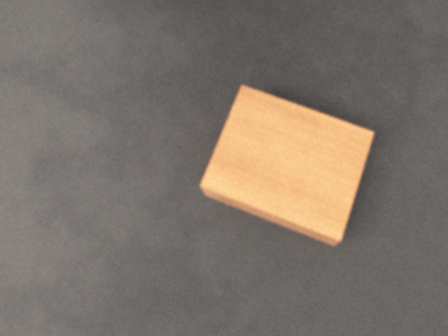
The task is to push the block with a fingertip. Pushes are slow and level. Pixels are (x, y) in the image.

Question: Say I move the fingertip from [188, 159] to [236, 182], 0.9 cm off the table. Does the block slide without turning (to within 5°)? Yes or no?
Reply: No
